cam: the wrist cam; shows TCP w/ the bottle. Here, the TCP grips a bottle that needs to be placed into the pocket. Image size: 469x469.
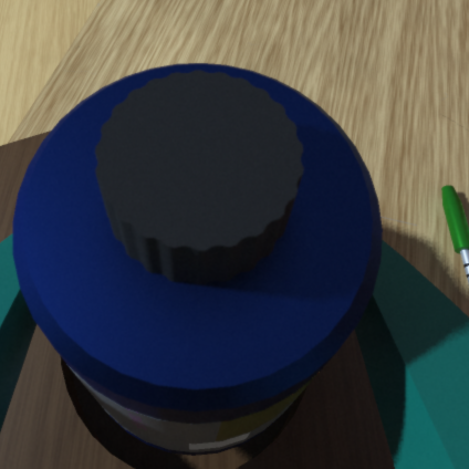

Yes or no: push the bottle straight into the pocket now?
Yes. It's lined up and straight, so push it straight in.

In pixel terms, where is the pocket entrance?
[188, 318]

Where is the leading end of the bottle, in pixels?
[196, 313]

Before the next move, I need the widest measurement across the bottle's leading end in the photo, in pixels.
230 px

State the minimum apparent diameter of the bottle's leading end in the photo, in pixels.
212 px

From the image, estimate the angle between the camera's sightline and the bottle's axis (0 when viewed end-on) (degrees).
16°

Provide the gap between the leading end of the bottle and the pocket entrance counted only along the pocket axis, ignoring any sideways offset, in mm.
4 mm

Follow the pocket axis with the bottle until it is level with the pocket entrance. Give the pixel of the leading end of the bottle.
[196, 318]

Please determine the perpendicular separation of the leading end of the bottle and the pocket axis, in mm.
2 mm
